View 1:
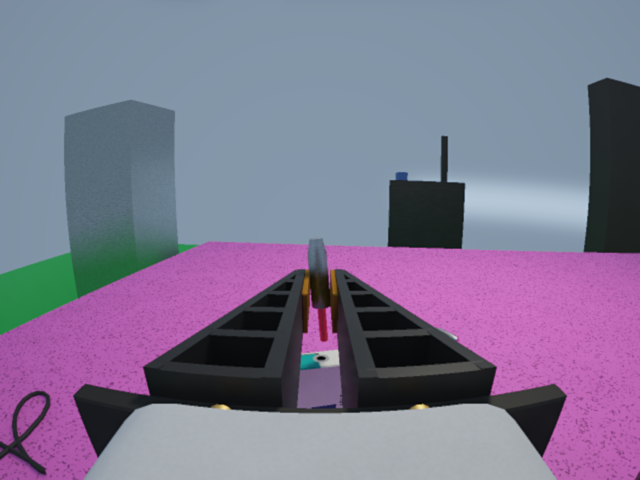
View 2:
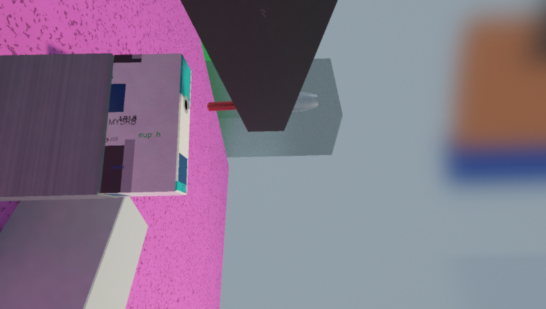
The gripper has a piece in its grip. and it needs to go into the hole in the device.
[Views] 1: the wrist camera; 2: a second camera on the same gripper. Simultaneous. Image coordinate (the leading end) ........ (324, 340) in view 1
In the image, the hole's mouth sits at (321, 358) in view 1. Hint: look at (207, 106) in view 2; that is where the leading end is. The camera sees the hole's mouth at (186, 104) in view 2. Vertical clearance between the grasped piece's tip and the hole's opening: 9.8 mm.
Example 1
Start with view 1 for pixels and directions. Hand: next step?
Tilt the piece's tail end 4° right and 3° towards the camera, pivoting on its leading end. Move the piece 1 mm left. Then guide it straight in.
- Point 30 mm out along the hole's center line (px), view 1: (321, 302)
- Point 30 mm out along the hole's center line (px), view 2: (252, 103)
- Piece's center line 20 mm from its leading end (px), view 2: (252, 104)
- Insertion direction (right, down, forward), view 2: [-1.00, 0.02, -0.01]
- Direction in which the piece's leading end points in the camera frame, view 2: [-0.99, 0.07, -0.10]
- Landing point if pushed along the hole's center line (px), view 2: (185, 107)
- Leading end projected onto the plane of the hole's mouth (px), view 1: (324, 358)
